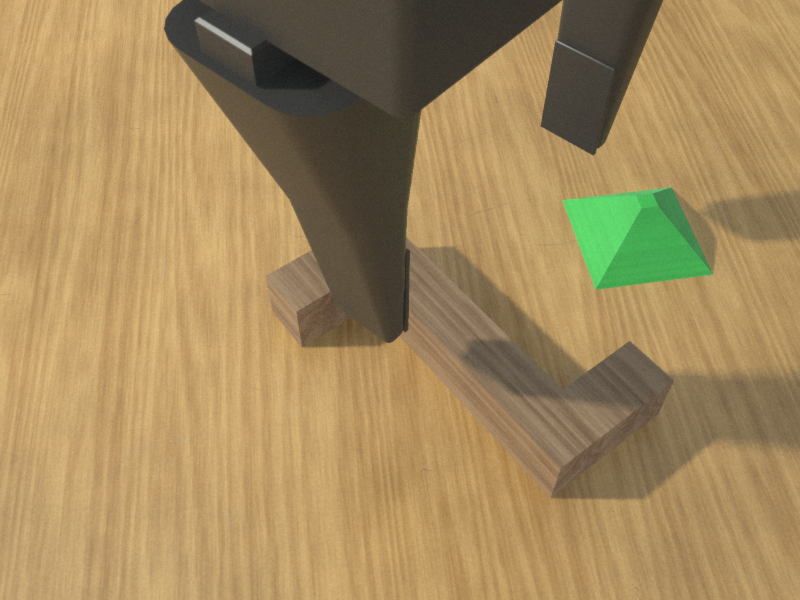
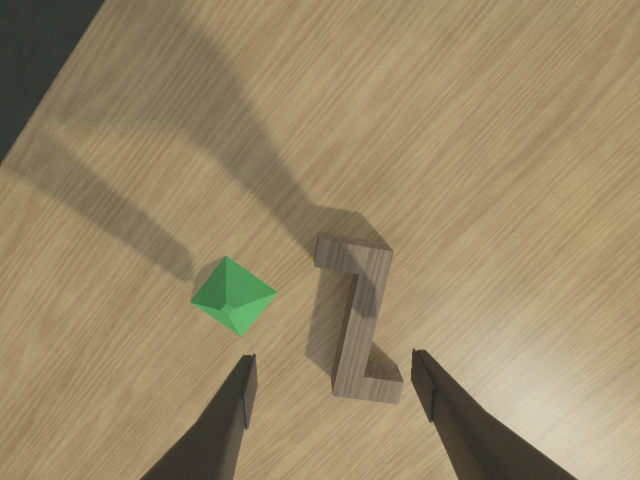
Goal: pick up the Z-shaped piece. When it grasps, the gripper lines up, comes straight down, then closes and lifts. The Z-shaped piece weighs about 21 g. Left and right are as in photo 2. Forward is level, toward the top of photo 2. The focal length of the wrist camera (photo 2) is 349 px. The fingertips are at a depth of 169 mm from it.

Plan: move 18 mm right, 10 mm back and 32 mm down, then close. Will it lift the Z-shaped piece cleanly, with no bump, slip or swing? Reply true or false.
true

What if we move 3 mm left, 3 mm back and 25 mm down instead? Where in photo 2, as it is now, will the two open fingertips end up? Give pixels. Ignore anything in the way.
[257, 345] and [392, 341]
